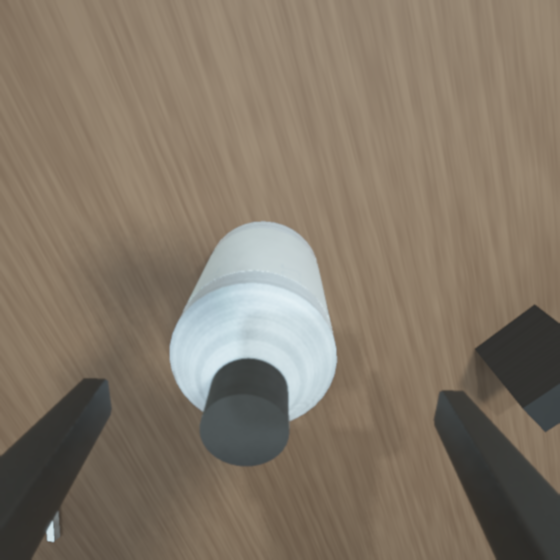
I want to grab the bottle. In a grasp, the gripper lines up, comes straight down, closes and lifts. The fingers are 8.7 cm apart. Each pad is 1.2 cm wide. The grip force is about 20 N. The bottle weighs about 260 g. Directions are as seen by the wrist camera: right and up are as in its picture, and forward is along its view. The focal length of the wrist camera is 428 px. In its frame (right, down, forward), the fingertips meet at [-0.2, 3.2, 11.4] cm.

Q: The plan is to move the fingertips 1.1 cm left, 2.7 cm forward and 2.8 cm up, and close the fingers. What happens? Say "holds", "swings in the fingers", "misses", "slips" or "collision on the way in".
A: misses

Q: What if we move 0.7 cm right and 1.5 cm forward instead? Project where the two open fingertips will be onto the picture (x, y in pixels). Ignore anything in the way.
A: [154, 381] and [441, 391]
